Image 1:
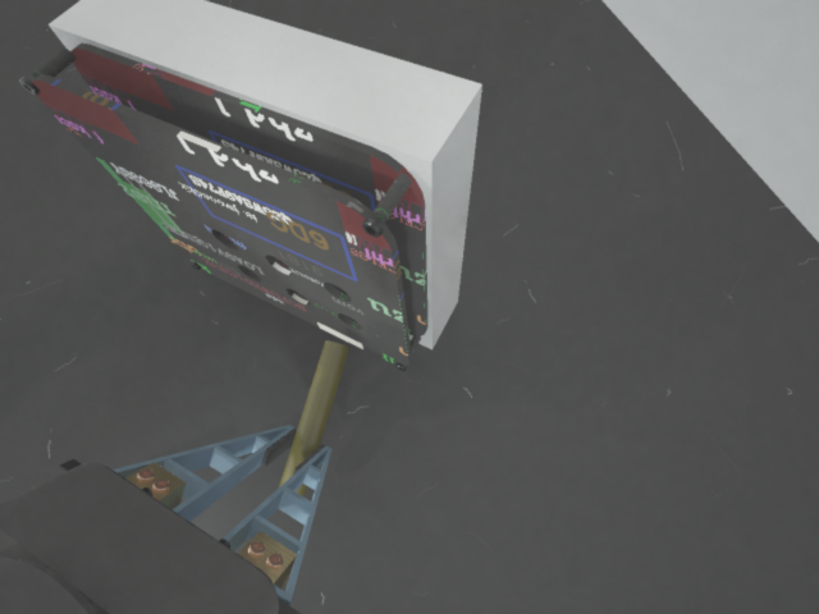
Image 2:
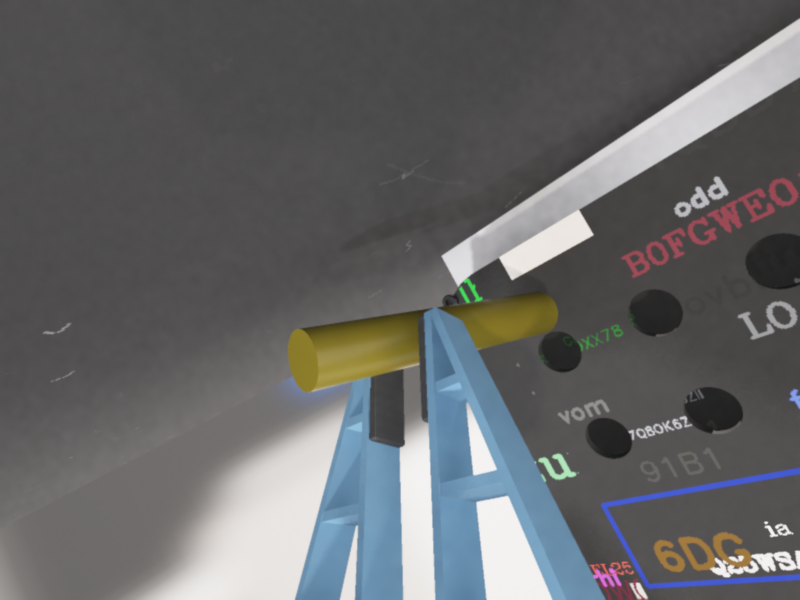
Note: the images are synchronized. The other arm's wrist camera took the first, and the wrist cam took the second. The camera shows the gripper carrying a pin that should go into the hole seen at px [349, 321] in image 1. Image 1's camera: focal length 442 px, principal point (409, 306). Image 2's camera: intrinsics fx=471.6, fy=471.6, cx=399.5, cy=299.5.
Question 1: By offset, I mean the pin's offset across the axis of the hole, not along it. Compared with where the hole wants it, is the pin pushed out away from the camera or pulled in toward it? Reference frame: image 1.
Pushed out
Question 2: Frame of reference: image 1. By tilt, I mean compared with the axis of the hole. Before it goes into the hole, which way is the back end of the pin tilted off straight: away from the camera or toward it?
The back end is tilted 8° away from the camera.
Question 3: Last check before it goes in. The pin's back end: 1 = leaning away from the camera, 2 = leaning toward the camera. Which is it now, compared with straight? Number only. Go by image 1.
1
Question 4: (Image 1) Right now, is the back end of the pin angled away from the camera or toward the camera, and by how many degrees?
Away from the camera, 8 degrees
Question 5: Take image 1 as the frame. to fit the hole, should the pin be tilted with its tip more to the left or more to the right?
right
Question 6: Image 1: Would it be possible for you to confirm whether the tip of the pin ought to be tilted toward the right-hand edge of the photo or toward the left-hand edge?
It ought to be tilted toward the right-hand edge.
